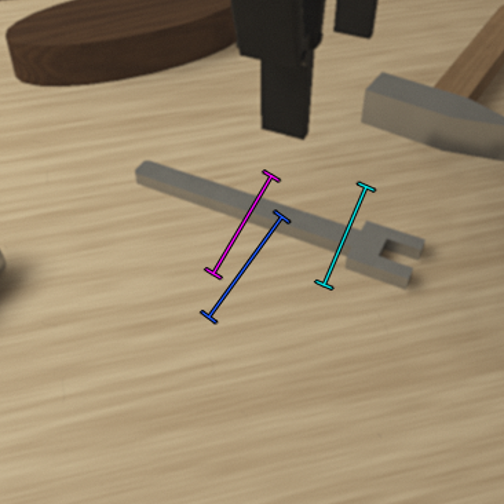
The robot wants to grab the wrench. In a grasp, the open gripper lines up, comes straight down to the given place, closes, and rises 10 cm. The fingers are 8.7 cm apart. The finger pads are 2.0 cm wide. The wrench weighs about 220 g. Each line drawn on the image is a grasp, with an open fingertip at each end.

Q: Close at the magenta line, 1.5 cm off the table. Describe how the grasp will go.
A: The fingers miss it, and close on air.
